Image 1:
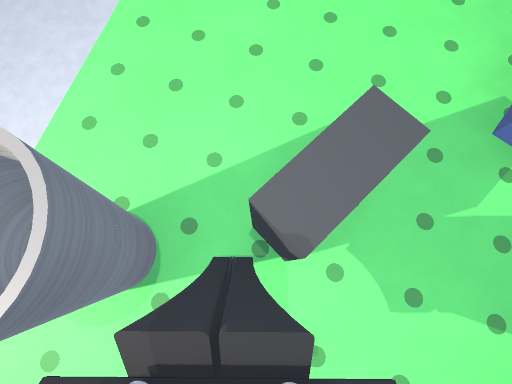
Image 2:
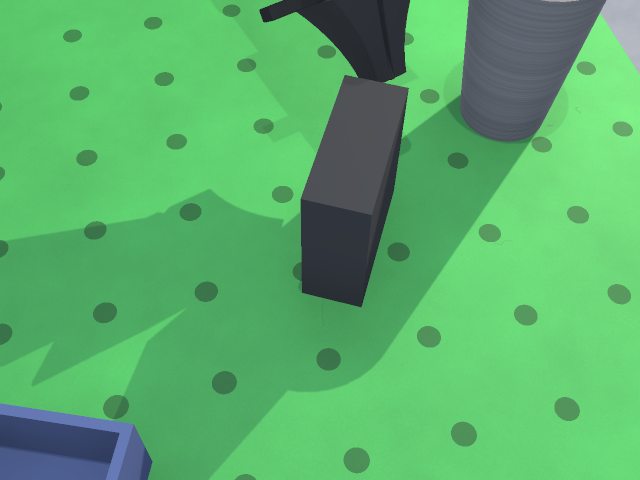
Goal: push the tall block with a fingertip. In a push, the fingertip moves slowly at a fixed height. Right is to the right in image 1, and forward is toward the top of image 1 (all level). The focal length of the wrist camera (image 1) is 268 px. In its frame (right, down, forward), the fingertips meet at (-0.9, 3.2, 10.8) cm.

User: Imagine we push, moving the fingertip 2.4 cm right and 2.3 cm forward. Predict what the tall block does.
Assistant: It slides along with almost no turn.
